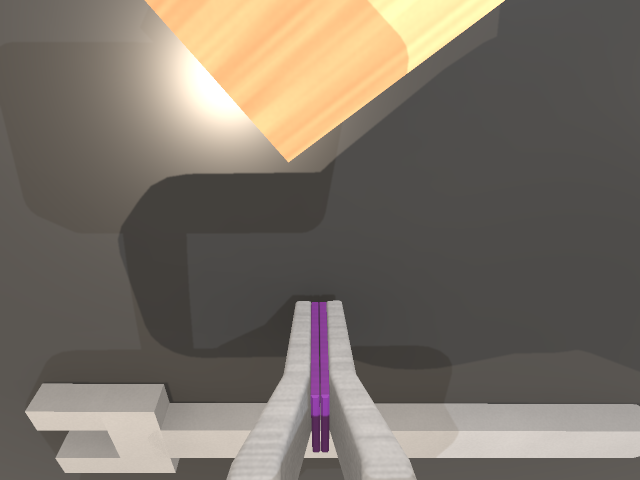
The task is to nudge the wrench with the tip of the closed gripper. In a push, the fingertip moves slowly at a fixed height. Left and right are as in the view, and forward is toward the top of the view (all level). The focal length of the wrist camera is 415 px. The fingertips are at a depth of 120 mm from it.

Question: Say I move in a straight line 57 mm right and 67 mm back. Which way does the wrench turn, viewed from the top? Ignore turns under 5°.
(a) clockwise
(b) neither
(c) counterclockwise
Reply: a
